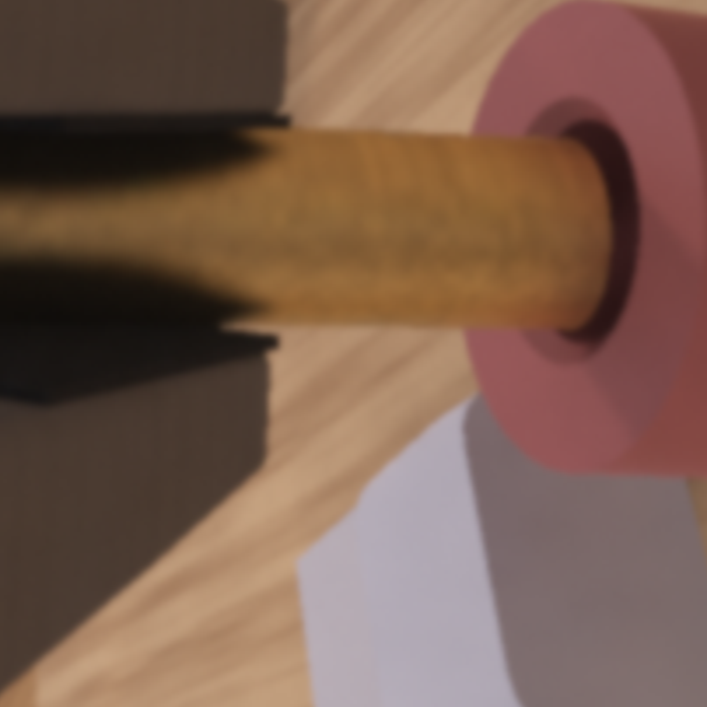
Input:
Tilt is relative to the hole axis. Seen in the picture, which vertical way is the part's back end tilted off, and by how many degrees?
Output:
Down, 3°

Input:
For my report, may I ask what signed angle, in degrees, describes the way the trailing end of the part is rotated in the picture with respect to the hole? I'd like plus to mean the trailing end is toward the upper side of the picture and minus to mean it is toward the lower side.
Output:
-3°

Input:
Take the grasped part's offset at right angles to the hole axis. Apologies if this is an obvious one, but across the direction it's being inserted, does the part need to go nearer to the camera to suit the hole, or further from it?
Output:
further

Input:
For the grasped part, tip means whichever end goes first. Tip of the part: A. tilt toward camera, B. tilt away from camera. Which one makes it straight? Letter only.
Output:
B

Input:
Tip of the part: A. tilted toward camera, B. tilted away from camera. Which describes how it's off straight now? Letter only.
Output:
A
